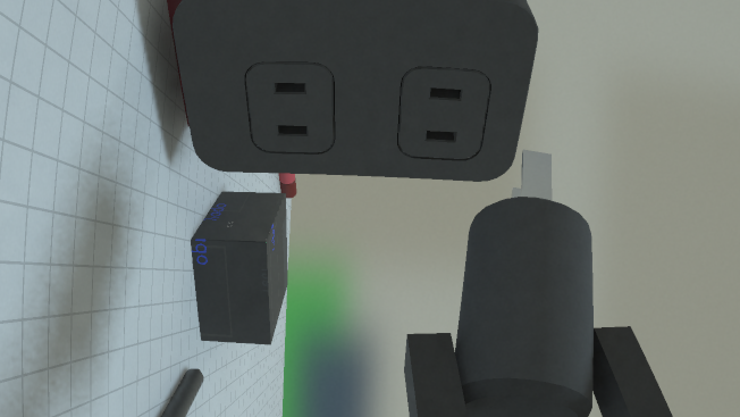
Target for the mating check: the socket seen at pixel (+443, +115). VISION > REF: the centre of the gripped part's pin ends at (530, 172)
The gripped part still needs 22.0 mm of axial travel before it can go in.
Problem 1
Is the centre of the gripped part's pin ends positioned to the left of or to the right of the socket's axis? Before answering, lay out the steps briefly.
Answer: Leading end at (530, 172), socket at (443, 115)
Gap along the axis ≈ 22.0 mm
Pushed straight in, it lands at (516, 118)
Its miss has a component of 71.8 px to the right
Scale that way ≈ 3.96 px/mm
Offset = 71.8 / 3.96 = 18.1 mm
Answer: right
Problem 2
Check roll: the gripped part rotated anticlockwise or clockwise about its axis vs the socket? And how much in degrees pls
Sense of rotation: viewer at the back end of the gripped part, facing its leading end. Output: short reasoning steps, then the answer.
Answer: Across its leading end, its midline runs from (517, 169) to (544, 174)
Matched to the socket, that would run from (517, 169) to (544, 174)
So it's rolled about 0°
Answer: 0°
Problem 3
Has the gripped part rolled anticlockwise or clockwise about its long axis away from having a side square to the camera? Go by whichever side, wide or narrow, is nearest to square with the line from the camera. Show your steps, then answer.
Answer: Across its leading end, its midline runs from (517, 169) to (544, 174)
Square to the camera, that would run from (517, 171) to (544, 172)
So it's rolled about 11° clockwise
Answer: clockwise
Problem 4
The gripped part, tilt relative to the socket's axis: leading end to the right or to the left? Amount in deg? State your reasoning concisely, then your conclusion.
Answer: Leading end at (530, 172)
50 mm back along its center line: (521, 375)
If it were straight, that would be at (571, 353)
The difference has a component of 50.6 px to the left
At about 5.58 px/mm, that's 50.6 / 5.58 = 9.1 mm
Its back end leans asin(9.1 / 50) = 10° that way, so its leading end points to the right
Answer: 10° right
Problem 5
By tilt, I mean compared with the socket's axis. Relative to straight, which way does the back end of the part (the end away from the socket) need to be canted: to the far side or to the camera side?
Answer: Camera side
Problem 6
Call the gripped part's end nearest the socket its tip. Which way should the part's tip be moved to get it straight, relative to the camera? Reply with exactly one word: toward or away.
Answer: away
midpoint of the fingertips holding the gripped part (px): (518, 343)
